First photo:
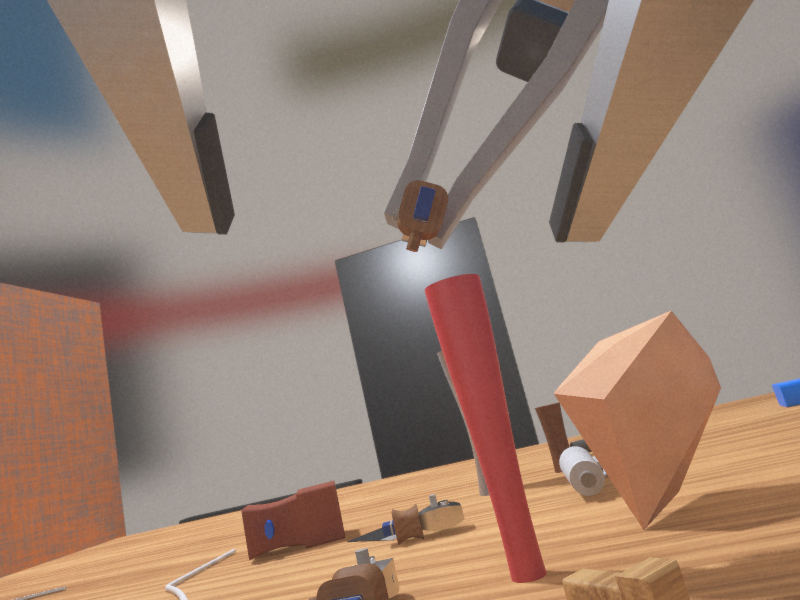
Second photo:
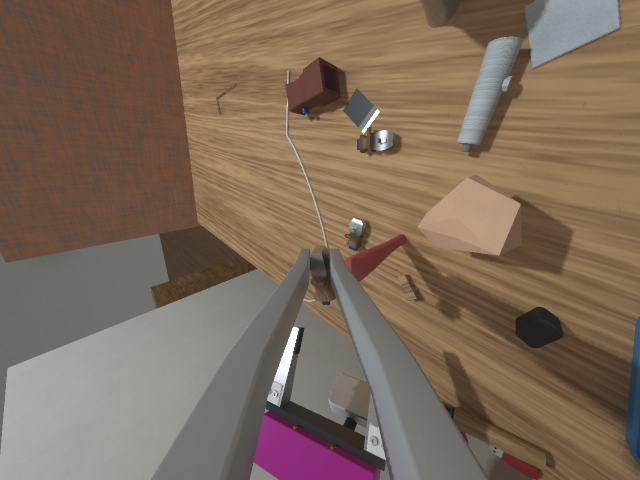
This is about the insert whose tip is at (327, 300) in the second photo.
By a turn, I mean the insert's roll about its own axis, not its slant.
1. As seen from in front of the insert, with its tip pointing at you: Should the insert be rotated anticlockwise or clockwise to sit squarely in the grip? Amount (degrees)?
clockwise, 12.7 deg
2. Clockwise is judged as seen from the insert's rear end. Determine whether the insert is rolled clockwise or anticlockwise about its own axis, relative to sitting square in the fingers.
clockwise
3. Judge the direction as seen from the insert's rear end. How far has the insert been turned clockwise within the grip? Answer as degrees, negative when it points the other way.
12.7
